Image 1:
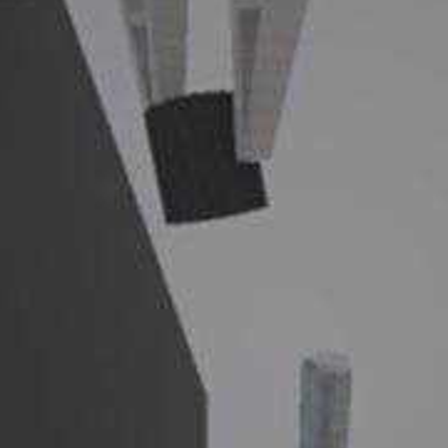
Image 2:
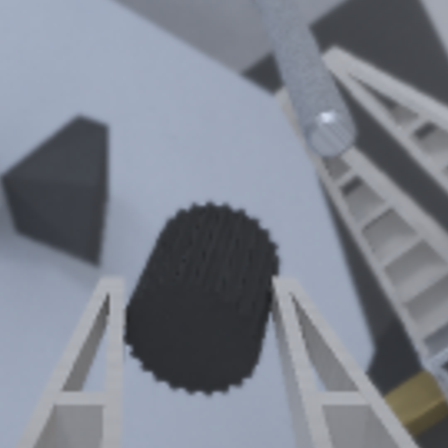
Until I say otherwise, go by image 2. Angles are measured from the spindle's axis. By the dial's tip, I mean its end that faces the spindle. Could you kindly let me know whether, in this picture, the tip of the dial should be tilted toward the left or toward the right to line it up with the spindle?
The tip should be tilted toward the left.
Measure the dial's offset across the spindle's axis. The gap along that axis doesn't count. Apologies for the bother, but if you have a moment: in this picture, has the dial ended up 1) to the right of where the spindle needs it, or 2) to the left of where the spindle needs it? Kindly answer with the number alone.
2
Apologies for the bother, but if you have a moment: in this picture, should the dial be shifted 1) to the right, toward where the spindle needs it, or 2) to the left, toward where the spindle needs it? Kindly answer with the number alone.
1
